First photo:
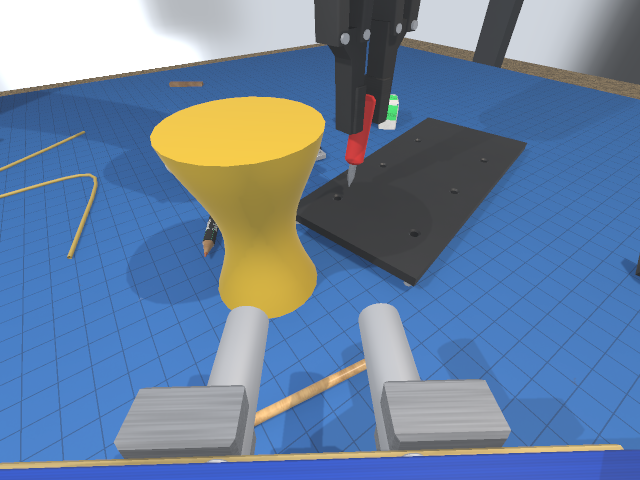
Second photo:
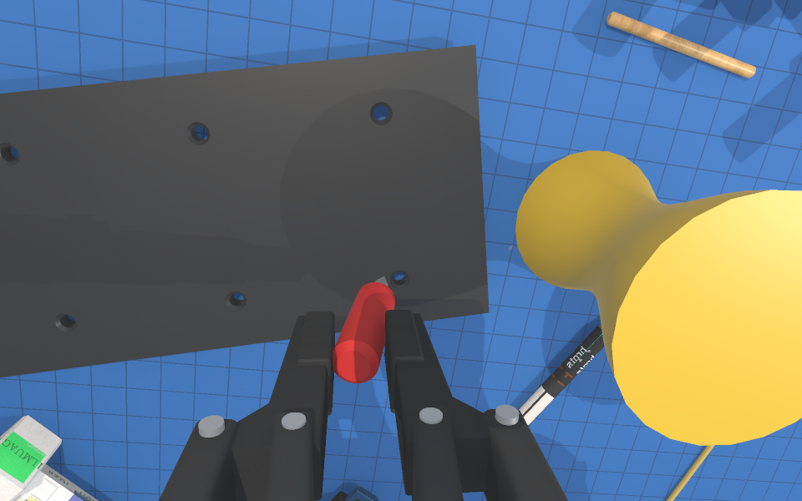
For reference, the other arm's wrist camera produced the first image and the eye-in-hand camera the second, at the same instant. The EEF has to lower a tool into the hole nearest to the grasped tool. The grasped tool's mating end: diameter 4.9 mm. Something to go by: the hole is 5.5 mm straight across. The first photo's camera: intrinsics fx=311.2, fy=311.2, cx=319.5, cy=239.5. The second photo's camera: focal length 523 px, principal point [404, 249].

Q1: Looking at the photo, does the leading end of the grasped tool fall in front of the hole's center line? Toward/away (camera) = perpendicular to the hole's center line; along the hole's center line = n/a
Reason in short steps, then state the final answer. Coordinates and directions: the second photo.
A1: The second photo: tip at [383, 277], hole at [399, 279]
The first photo: tip at [348, 186], hole at [337, 197]
Let g be the gap along the axis, d the offset away from the second photo's camera, and s the offset to the right in the second photo
s ≈ -5.7 mm
In the second photo it looks -2.1 mm out along the axis: 0.38 g + 0.92 d + 0.03 s = -2.1
In the first photo it looks 7.9 mm out along the axis: 0.83 g + 0.31 d - 0.47 s = 7.9
Solving: g = 8.4 mm, d = -5.6 mm
Final answer: Yes
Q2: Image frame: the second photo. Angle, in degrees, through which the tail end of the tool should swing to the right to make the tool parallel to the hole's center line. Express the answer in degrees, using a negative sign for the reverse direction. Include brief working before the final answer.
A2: Tip at [383, 277]
50 mm back along its center line: [360, 344]
If it were straight, that would be at [393, 344]
The difference has a component of 32.8 px to the left
At about 3.62 px/mm, that's 32.8 / 3.62 = 9.1 mm
Its tail end leans asin(9.1 / 50) = 10° that way, so its tip points to the right
Final answer: +10
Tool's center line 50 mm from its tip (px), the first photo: [362, 114]
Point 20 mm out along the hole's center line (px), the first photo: [338, 173]
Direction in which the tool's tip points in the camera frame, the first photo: [-0.12, 0.81, 0.57]
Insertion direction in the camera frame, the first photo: [0.01, 0.74, 0.67]
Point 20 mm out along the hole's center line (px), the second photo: [404, 301]
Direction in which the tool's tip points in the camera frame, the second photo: [0.09, -0.32, 0.94]
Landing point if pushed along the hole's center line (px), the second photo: [382, 269]
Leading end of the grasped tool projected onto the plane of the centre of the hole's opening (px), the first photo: [348, 196]
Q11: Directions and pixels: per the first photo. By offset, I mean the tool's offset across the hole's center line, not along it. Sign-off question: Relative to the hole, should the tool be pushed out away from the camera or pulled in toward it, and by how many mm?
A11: In toward the camera, 1.8 mm
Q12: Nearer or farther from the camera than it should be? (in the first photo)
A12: farther
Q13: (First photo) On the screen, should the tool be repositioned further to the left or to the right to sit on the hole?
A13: It should be repositioned further to the left.
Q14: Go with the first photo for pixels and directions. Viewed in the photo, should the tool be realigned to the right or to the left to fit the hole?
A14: Left
